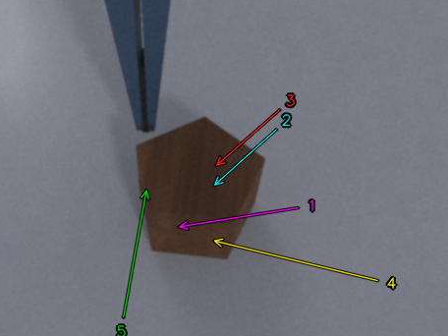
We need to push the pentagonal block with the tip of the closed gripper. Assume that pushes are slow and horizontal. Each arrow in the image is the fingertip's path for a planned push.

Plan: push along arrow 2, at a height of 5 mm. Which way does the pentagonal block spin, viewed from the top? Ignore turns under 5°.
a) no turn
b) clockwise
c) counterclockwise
a
